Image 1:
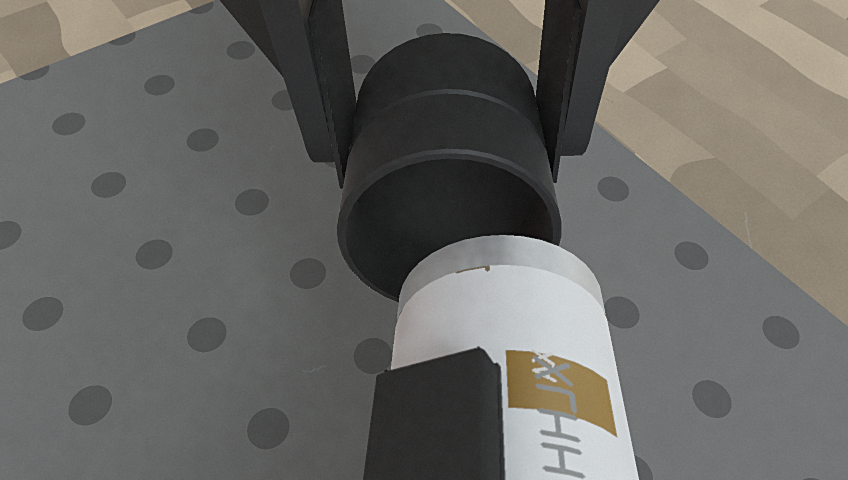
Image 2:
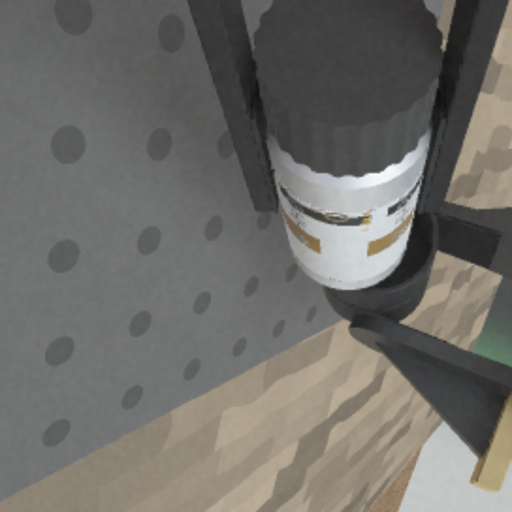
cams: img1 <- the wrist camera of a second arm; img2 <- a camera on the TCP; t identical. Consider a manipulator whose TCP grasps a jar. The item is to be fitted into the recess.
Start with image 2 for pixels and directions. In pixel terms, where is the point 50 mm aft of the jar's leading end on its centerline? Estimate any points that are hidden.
(348, 91)
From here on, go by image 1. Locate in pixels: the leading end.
(498, 297)
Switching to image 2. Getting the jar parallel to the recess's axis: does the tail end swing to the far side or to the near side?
Near side
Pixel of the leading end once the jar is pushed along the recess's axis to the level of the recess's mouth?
(349, 250)
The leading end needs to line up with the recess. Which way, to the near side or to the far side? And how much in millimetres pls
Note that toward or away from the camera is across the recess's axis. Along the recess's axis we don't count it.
Far side, 4 mm
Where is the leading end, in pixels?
(348, 238)
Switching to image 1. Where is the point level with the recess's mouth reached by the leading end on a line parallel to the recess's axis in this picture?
(495, 259)
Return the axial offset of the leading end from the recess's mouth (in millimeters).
7 mm
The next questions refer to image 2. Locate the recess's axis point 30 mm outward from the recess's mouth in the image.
(375, 169)
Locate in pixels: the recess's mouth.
(374, 233)
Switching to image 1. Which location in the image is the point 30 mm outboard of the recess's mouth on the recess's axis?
(453, 439)
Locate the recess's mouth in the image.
(448, 241)
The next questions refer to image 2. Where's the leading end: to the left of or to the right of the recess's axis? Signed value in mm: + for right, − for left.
-6
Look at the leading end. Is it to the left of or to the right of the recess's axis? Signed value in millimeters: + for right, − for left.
-6
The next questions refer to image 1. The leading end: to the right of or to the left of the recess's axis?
Right
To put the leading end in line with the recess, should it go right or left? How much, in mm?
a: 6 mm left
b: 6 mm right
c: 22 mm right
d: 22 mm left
a
